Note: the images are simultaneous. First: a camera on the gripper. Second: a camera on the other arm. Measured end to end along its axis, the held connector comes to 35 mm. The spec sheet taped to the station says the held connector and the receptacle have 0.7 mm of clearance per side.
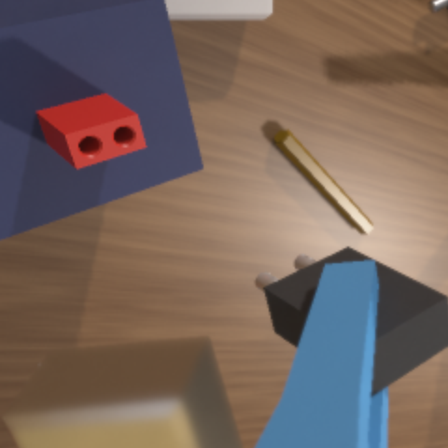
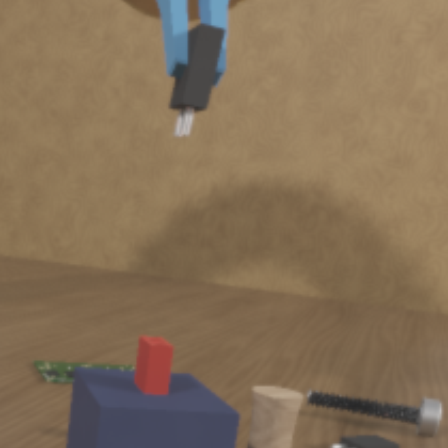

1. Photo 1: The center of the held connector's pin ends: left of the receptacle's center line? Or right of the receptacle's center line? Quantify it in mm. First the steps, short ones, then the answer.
Tip at (282, 271), receptacle at (107, 141)
Gap along the axis ≈ 74.4 mm
Pushed straight in, it lands at (110, 141)
Its miss has a component of 2.5 px right
Scale that way ≈ 4.43 px/mm
Offset = 2.5 / 4.43 = 0.6 mm
Answer: 0.6 mm right
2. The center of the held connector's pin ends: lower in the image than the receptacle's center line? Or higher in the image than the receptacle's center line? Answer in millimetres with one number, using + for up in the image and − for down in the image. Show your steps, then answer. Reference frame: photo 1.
Tip at (282, 271), receptacle at (107, 141)
Gap along the axis ≈ 74.4 mm
Pushed straight in, it lands at (110, 141)
Its miss has a component of 1.4 px down in the image
Scale that way ≈ 4.01 px/mm
Offset = 1.4 / 4.01 = 0.3 mm
Answer: -0.3
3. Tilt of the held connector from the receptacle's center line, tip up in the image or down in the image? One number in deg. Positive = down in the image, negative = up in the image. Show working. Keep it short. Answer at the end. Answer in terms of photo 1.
Tip at (282, 271)
30 mm back along its center line: (388, 333)
If it were straight, that would be at (388, 350)
The difference has a component of 15.3 px up in the image
At about 4.86 px/mm, that's 15.3 / 4.86 = 3.1 mm
Its tail end leans asin(3.1 / 30) = 6° that way, so its tip points down in the image
Answer: 6
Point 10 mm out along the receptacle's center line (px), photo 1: (125, 154)
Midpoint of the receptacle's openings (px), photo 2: (156, 341)
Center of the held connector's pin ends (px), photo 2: (181, 135)
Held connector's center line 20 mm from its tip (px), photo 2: (194, 76)
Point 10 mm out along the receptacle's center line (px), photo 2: (159, 314)
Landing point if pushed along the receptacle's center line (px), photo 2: (155, 341)
